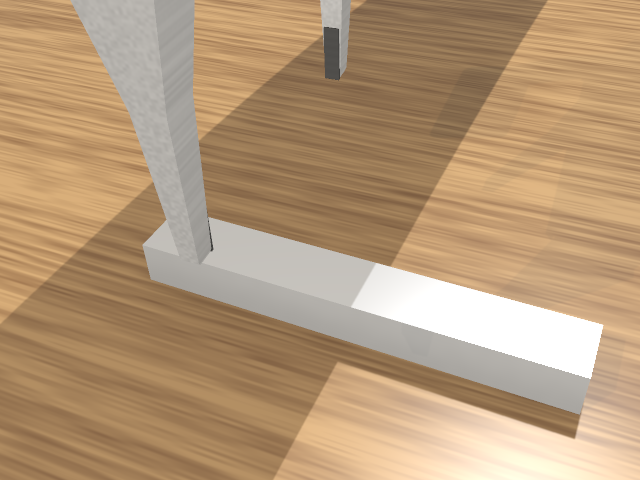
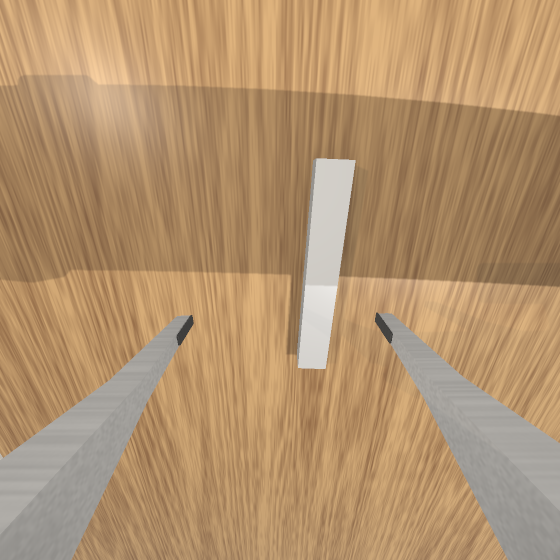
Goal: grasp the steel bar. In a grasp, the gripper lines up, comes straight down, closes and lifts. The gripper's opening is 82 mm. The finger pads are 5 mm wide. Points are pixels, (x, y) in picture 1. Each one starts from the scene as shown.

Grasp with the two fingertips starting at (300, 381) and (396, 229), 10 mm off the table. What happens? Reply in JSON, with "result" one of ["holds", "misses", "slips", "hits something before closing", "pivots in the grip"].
{"result": "holds"}

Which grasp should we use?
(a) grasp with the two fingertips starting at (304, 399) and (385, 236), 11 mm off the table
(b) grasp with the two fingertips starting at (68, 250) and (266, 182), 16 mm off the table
(a)

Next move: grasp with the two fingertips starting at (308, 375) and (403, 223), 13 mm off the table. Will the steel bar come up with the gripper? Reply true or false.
true

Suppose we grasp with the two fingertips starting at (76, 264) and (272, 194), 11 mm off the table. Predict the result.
It slips out as the fingers close.

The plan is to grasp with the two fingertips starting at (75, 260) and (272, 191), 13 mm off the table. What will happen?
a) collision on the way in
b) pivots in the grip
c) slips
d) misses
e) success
c

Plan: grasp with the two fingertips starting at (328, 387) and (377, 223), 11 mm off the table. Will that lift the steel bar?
Yes.

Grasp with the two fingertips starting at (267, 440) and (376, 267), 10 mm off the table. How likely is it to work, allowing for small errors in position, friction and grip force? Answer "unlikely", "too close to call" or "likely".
likely

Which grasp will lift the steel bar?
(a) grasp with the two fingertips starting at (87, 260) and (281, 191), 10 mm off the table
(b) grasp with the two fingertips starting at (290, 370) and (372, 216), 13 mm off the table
(b)
